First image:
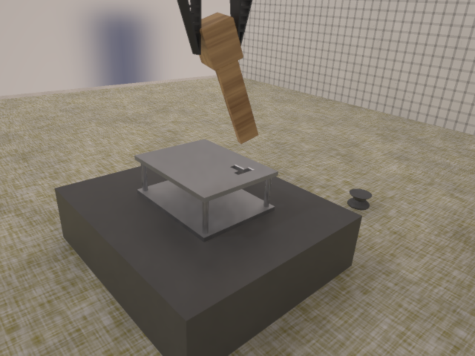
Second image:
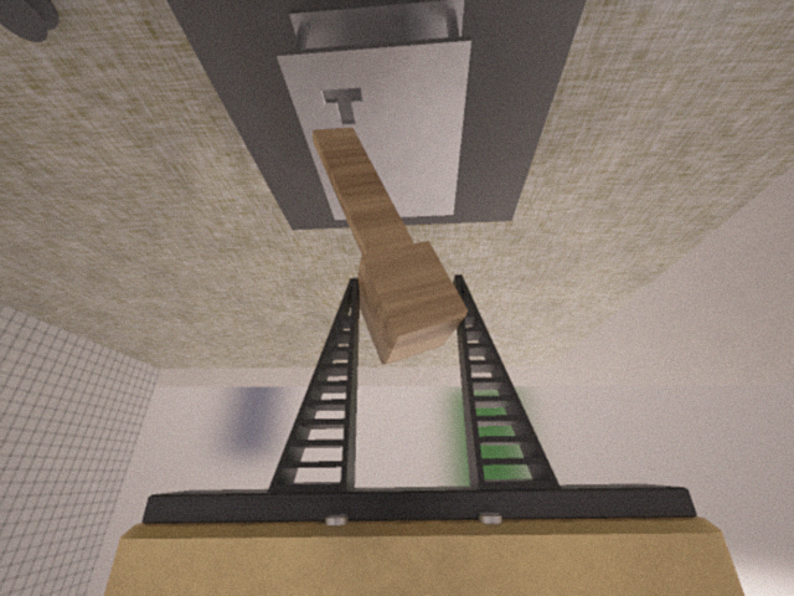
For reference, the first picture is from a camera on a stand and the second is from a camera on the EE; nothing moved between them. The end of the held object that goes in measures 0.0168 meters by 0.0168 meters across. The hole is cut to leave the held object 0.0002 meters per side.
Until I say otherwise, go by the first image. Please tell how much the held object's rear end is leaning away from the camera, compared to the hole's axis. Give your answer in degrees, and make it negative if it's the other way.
-15

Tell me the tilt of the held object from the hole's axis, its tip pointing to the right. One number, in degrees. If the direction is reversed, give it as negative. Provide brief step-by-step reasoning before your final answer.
Tip at (245, 135)
50 mm back along its center line: (228, 80)
If it were straight, that would be at (248, 73)
The difference has a component of 19.5 px to the left
At about 1.32 px/mm, that's 19.5 / 1.32 = 14.8 mm
Its rear end leans asin(14.8 / 50) = 17° that way, so its tip points to the right
=> 17

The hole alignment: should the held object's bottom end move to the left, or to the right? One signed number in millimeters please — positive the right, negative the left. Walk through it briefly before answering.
Tip at (245, 135), hole at (238, 168)
Gap along the axis ≈ 30.3 mm
Pushed straight in, it lands at (243, 169)
Its miss has a component of 4.3 px to the right
Scale that way ≈ 1.16 px/mm
Offset = 4.3 / 1.16 = 3.7 mm
=> -3.7

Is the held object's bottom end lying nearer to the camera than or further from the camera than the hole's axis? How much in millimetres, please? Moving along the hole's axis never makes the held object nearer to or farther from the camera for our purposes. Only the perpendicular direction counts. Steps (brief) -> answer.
The first image: tip at (245, 135), hole at (238, 168)
The second image: tip at (332, 146), hole at (344, 108)
Let g be the gap along the axis, d the offset away from the first image's camera, and s the offset to the right in the first image
s ≈ 3.7 mm
In the first image it looks 27.5 mm out along the axis: 0.92 g + 0.4 d = 27.5
In the second image it looks 15.3 mm out along the axis: 0.57 g + 0.75 d - 0.35 s = 15.3
Solving: g = 30.3 mm, d = -0.9 mm
=> 0.9 mm nearer

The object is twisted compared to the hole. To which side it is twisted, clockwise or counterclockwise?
Clockwise

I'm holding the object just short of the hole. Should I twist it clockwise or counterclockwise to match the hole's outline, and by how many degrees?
Counterclockwise, 16 degrees.
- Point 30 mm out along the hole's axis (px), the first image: (240, 135)
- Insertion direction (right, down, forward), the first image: [-0.05, 0.90, 0.43]
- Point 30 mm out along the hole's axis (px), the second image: (339, 152)
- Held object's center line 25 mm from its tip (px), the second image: (351, 186)
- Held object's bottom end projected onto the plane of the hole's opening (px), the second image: (338, 102)
